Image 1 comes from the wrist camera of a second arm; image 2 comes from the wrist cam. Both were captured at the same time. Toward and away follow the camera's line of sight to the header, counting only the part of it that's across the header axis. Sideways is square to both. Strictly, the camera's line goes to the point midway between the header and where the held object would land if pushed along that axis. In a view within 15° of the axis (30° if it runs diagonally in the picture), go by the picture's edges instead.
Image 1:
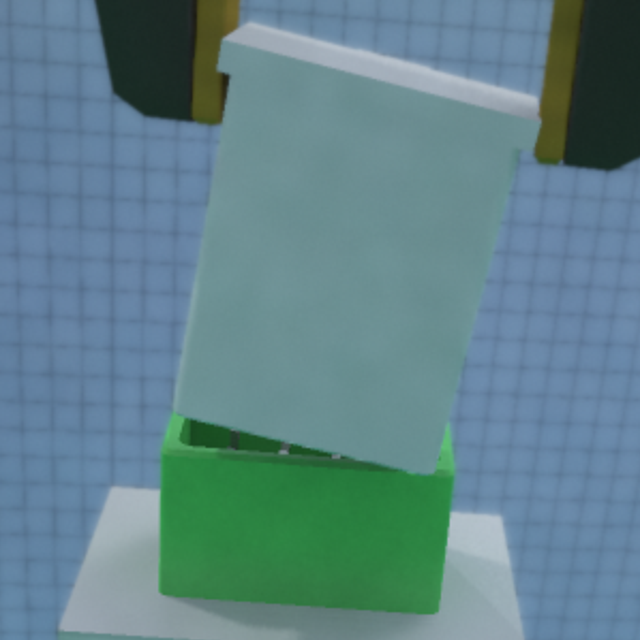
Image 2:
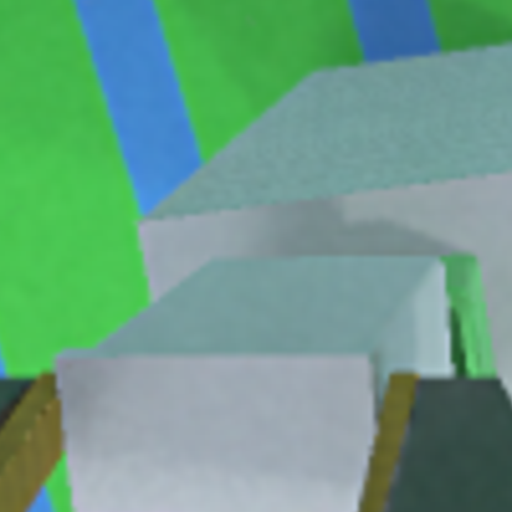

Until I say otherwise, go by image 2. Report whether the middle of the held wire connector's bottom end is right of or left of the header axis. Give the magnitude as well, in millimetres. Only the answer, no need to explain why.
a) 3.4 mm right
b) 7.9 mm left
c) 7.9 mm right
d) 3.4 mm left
d
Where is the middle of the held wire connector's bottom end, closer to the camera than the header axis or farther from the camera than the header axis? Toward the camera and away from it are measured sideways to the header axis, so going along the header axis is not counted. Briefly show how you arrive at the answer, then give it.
Image 2: leading end at (328, 321), header at (345, 385)
Image 1: leading end at (310, 422), header at (311, 428)
Let g be the gap along the axis, d the offset away from image 2's camera, and s the offset to the right in image 2
s ≈ -3.4 mm
In image 2 it looks -4.2 mm out along the axis: 0.33 g + 0.94 d + 0.03 s = -4.2
In image 1 it looks 0.4 mm out along the axis: 0.93 g + 0.31 d + 0.2 s = 0.4
Solving: g = 3.0 mm, d = -5.4 mm
Final answer: closer
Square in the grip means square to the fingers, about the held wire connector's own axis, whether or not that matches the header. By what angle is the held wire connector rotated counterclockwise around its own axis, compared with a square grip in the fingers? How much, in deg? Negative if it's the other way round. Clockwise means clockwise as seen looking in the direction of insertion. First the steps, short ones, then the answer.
Across its leading end, its midline runs from (322, 255) to (334, 386)
Square in the fingers, that would run from (326, 255) to (331, 385)
So it's rolled about 3° counterclockwise
Final answer: +3
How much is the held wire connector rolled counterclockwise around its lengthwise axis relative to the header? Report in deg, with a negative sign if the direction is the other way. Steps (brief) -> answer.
Across its leading end, its midline runs from (322, 255) to (334, 386)
Matched to the header, that would run from (316, 256) to (340, 385)
So it's rolled about 5° clockwise
Final answer: -5
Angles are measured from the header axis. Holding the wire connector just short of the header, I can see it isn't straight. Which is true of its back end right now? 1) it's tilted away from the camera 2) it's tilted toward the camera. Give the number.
1
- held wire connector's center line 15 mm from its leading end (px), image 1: (352, 231)
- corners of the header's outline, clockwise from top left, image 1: (192, 393), (434, 412), (440, 465), (176, 445)
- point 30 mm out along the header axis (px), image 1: (338, 36)
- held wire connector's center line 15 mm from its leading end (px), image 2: (271, 382)
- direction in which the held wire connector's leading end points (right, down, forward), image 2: [0.14, -0.26, 0.96]
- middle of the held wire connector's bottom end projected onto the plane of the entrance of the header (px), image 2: (333, 311)
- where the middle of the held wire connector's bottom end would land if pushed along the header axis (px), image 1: (307, 458)
